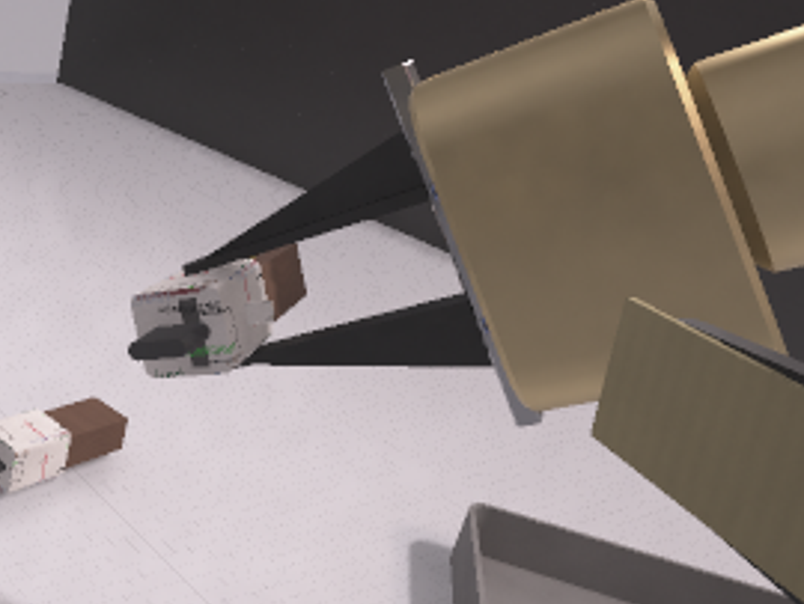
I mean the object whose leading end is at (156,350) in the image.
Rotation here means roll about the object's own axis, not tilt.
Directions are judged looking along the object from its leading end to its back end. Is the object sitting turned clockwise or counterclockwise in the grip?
Clockwise
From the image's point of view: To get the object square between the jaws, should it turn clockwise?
No
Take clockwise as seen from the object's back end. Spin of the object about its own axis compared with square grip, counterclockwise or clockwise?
Counterclockwise
